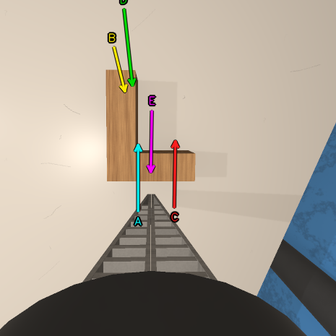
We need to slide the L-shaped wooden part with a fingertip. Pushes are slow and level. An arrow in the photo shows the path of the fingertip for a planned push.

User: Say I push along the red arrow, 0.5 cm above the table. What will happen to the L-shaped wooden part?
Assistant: It slides, and turns counterclockwise by about 35° (seen from above).
